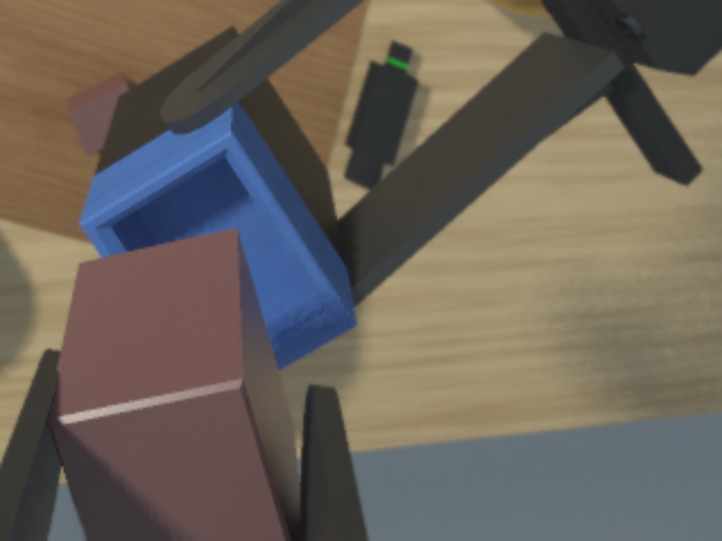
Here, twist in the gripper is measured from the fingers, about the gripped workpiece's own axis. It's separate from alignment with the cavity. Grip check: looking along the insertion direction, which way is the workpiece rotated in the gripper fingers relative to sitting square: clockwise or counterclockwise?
Counterclockwise

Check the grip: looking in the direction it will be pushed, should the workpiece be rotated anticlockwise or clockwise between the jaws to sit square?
It should be rotated clockwise between the jaws.

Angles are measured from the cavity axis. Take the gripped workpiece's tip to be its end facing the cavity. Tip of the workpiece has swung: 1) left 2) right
1

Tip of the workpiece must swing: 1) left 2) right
2

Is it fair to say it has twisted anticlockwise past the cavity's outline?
No

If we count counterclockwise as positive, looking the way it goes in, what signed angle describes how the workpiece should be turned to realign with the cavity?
18.2°

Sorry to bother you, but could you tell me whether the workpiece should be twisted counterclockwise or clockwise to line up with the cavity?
Counterclockwise

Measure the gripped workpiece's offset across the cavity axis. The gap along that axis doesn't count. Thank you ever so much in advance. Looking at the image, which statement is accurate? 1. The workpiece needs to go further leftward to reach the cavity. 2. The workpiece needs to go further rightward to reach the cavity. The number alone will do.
2

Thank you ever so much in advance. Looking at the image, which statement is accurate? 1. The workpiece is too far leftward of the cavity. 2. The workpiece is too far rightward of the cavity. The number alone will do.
1

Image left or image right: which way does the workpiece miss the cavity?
Image left

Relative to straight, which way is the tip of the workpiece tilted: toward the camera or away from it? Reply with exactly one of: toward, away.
toward

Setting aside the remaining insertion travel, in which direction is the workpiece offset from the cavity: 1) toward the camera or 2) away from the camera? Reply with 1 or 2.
1
